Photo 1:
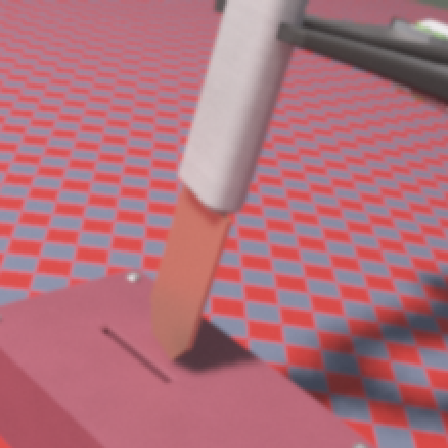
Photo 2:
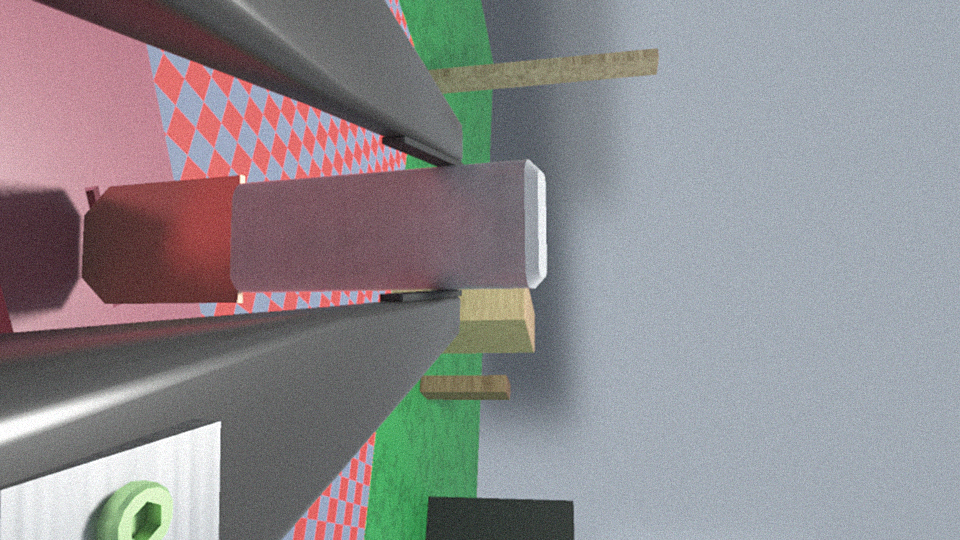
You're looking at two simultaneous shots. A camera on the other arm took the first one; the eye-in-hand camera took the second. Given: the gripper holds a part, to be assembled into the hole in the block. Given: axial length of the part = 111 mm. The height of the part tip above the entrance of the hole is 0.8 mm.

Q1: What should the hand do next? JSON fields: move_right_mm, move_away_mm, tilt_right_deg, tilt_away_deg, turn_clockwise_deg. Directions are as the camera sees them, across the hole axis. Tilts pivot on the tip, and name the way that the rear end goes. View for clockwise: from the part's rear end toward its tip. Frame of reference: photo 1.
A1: {"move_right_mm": -6.8, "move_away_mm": -3.7, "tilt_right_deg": -7, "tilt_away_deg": -4, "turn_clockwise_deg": -19}
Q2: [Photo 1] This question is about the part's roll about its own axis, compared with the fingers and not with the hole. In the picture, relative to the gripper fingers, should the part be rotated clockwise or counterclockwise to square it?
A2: It should be rotated counterclockwise.
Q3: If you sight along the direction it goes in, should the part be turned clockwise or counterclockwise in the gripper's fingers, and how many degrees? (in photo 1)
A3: Counterclockwise, 3 degrees
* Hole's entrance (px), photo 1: (136, 352)
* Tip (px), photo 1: (162, 346)
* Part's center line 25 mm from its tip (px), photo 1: (187, 266)
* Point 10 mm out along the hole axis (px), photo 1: (141, 321)
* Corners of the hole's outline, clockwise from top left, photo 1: (101, 327), (108, 325), (174, 378), (166, 381)
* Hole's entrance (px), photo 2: (105, 247)
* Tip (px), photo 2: (83, 246)
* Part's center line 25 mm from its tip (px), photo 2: (167, 242)
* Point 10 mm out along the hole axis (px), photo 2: (141, 245)
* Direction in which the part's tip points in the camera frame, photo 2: [-0.95, 0.03, 0.31]
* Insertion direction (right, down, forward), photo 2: [-0.98, 0.04, 0.17]
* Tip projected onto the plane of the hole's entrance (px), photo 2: (80, 246)
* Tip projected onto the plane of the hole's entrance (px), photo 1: (162, 348)
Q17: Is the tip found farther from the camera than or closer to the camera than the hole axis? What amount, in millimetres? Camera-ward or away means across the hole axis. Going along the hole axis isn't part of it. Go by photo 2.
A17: 7.7 mm closer
